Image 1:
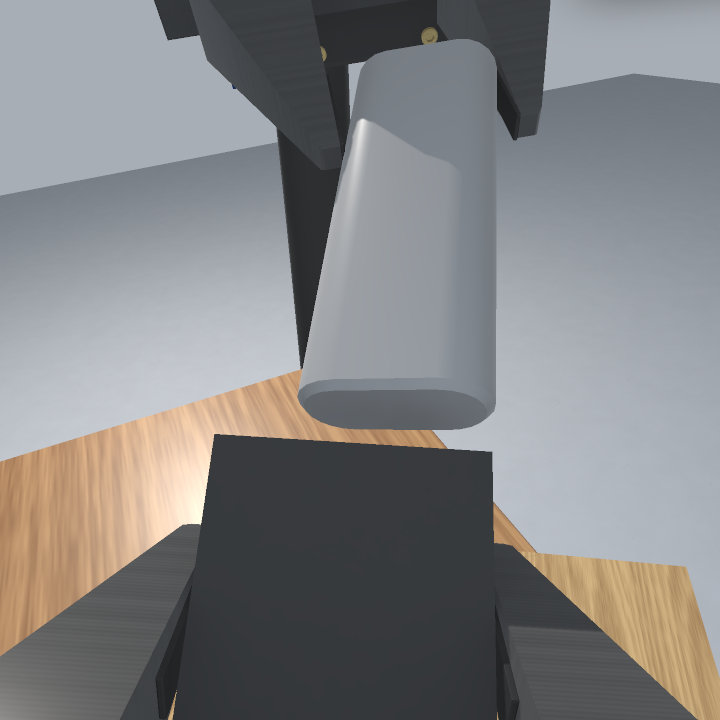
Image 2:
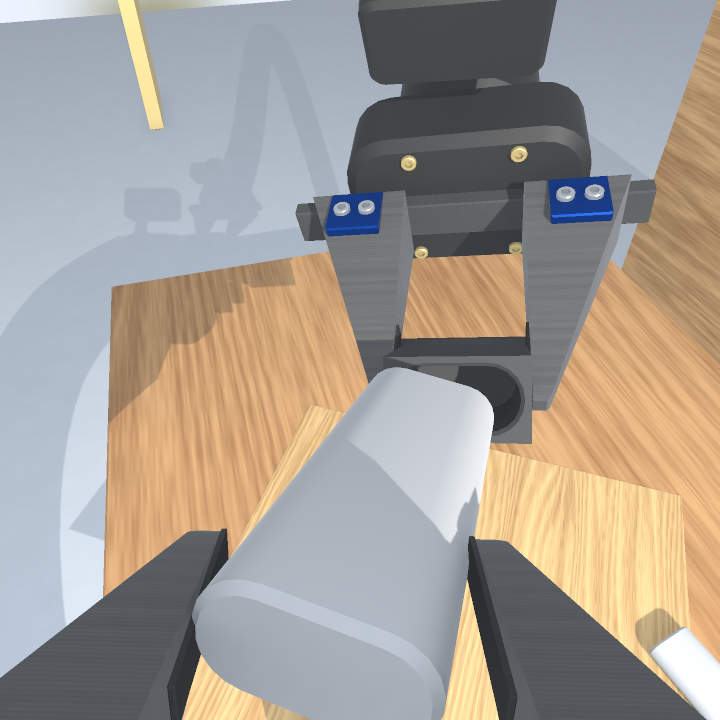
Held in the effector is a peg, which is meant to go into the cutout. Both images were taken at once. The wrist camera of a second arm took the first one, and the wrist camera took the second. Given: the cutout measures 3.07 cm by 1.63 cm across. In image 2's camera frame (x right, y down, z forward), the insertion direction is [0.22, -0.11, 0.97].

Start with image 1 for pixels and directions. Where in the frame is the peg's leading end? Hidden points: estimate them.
(392, 411)

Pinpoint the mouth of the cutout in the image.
(352, 458)

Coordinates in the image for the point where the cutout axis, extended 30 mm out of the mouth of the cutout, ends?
(364, 274)

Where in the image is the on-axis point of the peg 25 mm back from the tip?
(406, 279)

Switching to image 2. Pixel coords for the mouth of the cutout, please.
(456, 399)

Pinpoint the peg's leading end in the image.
(429, 406)

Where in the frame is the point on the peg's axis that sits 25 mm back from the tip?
(409, 451)

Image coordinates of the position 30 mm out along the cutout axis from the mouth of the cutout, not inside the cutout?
(446, 426)

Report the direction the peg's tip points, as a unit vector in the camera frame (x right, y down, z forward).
[0.27, -0.28, 0.92]

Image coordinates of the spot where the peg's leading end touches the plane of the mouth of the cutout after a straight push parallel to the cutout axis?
(433, 400)

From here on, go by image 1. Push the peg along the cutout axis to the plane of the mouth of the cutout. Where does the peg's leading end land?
(390, 461)

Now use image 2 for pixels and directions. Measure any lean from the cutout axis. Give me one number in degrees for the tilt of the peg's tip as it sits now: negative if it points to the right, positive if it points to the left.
-3°

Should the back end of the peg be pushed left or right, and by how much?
Right, 3°

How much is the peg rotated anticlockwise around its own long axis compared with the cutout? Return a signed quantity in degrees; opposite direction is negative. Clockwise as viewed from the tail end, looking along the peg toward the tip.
-16

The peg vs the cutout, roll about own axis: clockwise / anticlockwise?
clockwise

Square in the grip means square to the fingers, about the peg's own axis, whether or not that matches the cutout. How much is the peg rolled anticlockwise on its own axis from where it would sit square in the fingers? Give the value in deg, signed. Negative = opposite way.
-10

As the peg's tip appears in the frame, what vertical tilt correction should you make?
Tip tilted down

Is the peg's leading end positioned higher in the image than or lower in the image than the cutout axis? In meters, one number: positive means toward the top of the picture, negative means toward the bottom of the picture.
-0.0004

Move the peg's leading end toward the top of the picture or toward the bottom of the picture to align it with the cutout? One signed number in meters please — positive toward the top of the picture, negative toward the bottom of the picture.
0.0004

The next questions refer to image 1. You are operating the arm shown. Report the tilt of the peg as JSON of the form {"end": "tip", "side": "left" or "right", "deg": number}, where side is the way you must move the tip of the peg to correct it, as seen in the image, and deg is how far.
{"end": "tip", "side": "right", "deg": 3}
